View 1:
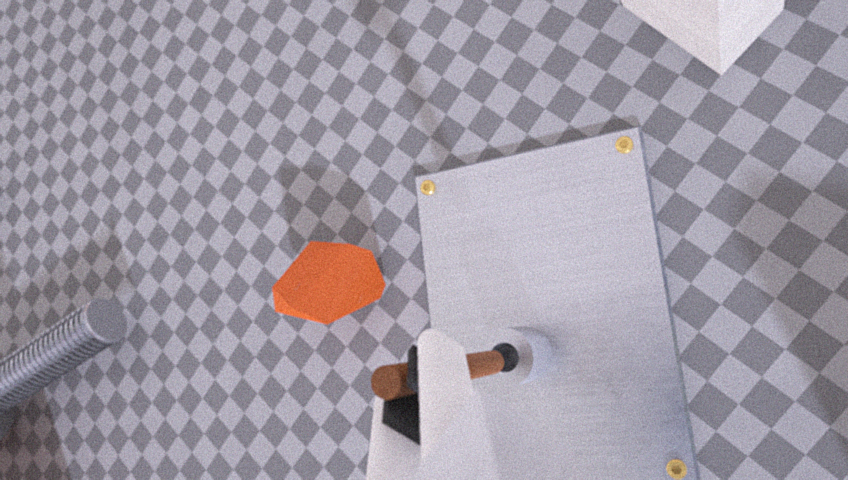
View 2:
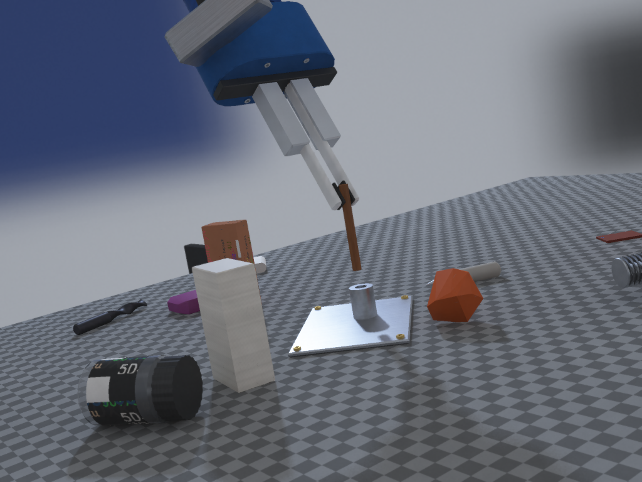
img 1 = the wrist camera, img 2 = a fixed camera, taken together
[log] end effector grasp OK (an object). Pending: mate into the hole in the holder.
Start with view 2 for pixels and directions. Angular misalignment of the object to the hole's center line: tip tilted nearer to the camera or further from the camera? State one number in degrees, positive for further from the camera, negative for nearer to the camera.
0
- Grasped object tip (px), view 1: [492, 362]
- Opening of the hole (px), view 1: [504, 357]
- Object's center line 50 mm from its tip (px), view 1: [409, 377]
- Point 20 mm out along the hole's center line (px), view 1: [479, 361]
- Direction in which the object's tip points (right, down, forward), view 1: [0.42, 0.11, 0.90]
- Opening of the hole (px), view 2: [360, 286]
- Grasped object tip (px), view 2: [357, 269]
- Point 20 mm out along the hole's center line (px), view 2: [356, 258]
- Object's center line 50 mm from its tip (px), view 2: [345, 198]
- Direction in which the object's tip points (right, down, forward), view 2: [0.17, 0.97, 0.16]
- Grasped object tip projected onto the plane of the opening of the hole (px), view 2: [359, 286]
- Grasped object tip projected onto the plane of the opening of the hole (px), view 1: [506, 359]
